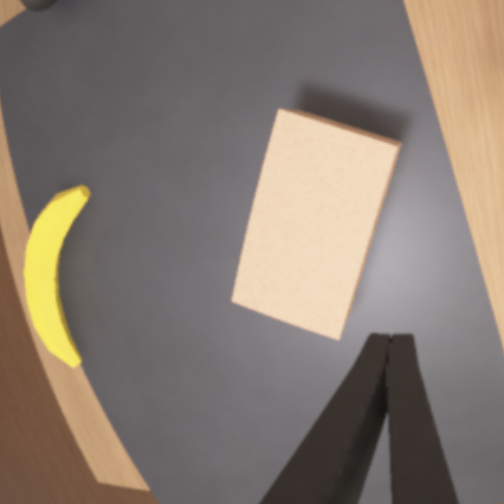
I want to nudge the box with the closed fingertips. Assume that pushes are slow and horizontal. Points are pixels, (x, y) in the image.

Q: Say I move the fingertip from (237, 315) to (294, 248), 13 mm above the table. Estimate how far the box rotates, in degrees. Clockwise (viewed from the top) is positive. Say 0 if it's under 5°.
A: 0
